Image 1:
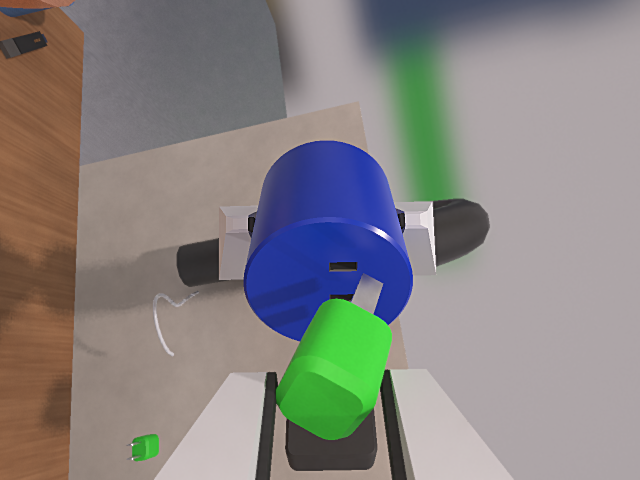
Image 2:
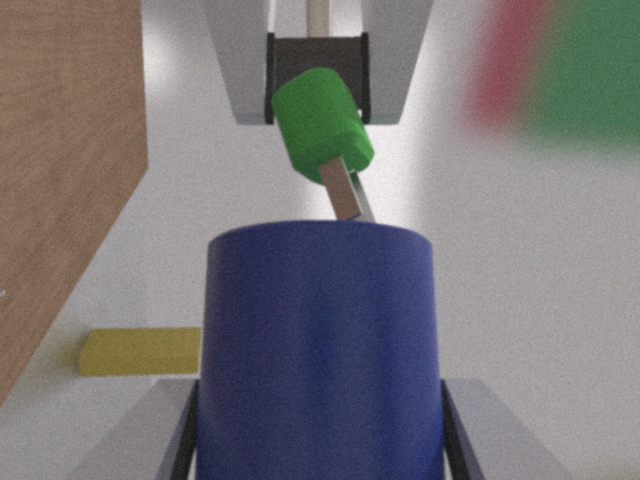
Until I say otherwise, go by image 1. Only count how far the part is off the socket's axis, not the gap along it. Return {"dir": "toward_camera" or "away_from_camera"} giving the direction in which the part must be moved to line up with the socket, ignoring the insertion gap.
{"dir": "away_from_camera"}
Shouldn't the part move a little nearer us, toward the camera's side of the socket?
No
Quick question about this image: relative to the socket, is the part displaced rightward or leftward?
It's displaced rightward.
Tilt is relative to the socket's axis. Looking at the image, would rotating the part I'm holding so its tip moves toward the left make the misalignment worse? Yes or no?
No
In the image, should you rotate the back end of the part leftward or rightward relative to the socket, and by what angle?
Rightward, 17°
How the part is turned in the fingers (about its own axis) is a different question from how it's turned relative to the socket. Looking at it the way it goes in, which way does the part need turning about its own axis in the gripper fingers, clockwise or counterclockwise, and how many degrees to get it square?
24° counterclockwise
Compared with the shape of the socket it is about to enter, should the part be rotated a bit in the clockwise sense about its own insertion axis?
No
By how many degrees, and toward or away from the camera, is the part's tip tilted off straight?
7 degrees, away from the camera.
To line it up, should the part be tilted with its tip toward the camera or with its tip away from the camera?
Tilt it 7° with its tip toward the camera.
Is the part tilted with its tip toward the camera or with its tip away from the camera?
It's tilted 7° with its tip away from the camera.
